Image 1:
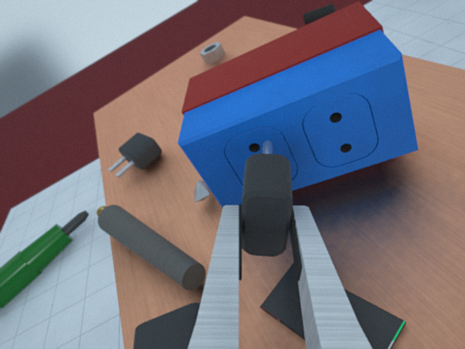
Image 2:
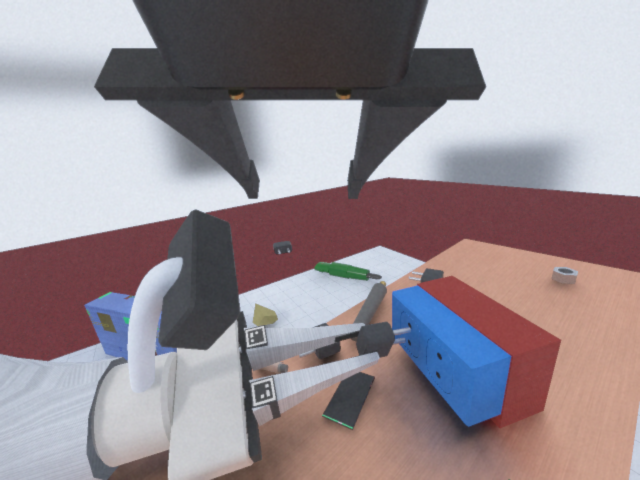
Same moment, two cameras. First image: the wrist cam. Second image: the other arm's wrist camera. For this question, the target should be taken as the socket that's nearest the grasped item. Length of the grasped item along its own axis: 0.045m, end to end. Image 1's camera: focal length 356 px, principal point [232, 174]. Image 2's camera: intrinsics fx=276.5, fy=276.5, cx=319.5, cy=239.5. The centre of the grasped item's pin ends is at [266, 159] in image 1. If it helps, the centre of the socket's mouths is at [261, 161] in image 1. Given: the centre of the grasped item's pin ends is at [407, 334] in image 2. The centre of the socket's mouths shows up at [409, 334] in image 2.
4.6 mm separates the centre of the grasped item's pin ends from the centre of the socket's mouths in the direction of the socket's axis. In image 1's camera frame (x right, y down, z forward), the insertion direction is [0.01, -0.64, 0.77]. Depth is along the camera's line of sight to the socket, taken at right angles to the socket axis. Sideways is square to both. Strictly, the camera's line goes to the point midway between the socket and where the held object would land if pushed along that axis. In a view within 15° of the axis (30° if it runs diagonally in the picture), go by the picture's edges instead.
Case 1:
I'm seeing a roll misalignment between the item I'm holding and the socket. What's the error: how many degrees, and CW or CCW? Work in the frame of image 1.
25° CW
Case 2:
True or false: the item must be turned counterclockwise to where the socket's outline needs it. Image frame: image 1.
True
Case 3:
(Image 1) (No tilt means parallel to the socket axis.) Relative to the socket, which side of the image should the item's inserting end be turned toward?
Left
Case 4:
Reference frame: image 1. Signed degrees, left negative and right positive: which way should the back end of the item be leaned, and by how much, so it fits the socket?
+4°
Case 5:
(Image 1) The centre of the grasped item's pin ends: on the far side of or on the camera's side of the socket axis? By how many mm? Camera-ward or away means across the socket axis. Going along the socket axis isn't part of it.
camera's side, 4.4 mm
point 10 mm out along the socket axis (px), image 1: [262, 174]
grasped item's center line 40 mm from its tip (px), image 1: [265, 220]
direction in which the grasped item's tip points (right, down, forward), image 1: [0.08, -0.64, 0.76]
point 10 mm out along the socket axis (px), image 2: [400, 337]
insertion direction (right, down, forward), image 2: [0.96, -0.17, 0.23]
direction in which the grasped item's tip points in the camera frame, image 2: [0.98, -0.12, 0.18]
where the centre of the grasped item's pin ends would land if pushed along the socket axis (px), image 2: [411, 333]
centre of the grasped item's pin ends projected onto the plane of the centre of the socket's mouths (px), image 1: [265, 154]
